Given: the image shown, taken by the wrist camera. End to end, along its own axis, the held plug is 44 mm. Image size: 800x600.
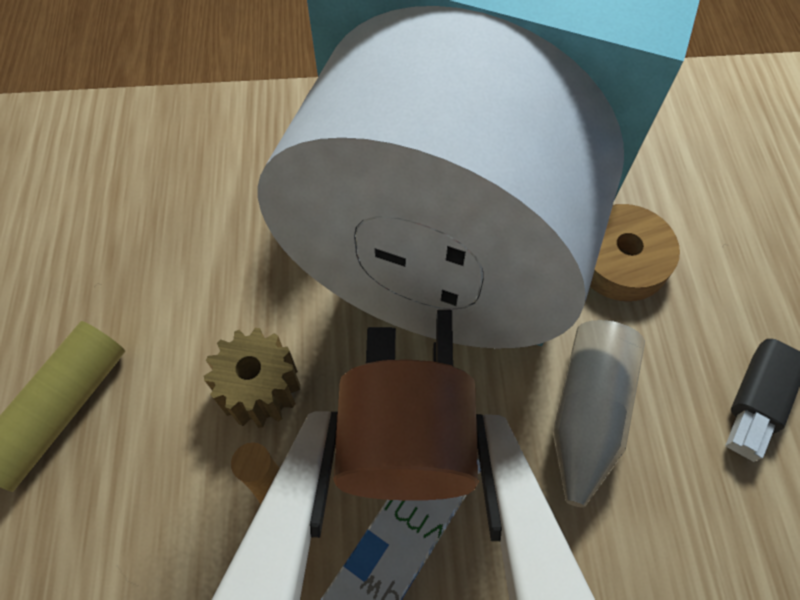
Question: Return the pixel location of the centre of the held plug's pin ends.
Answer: (408, 329)
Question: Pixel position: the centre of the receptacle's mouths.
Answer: (417, 266)
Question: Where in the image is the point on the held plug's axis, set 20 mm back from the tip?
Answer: (407, 397)
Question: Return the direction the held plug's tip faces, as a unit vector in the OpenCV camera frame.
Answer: [0.02, -0.89, 0.45]
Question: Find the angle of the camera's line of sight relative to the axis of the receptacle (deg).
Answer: 61.6
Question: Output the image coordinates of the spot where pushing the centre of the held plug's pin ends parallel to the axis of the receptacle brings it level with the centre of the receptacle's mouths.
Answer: (417, 307)
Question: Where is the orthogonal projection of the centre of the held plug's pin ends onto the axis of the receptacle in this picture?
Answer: (406, 291)
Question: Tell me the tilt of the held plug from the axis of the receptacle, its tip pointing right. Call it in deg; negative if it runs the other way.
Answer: -19.6
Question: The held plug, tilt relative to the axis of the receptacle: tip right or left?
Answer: Left
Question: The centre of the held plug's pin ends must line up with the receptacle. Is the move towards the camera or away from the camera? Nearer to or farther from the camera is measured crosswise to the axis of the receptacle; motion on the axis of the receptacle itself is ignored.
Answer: Towards
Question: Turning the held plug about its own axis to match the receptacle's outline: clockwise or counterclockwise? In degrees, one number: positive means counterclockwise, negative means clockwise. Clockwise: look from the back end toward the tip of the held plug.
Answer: 0.0
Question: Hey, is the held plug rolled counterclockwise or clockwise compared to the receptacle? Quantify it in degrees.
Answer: 0.0°
